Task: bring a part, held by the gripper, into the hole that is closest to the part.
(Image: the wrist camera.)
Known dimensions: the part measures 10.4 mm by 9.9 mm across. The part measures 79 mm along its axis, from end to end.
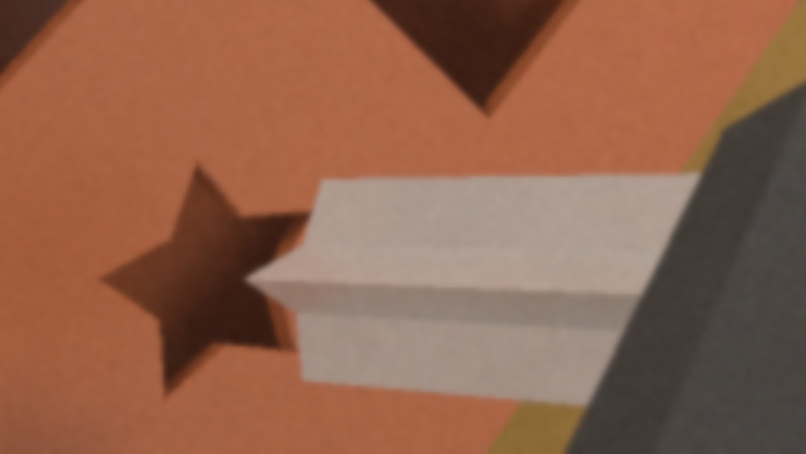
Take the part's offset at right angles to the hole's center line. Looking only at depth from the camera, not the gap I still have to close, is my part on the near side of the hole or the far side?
It's on the near side.

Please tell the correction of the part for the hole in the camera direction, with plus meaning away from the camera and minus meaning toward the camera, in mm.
+1 mm

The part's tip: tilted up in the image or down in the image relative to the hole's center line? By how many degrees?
down, 1 degree

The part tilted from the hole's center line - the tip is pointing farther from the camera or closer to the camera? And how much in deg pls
farther, 2 degrees

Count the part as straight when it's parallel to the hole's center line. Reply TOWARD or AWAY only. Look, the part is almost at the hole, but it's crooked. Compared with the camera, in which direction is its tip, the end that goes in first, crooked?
AWAY
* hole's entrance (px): [217, 281]
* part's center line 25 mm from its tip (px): [597, 288]
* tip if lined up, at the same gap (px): [354, 293]
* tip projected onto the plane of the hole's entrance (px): [201, 267]
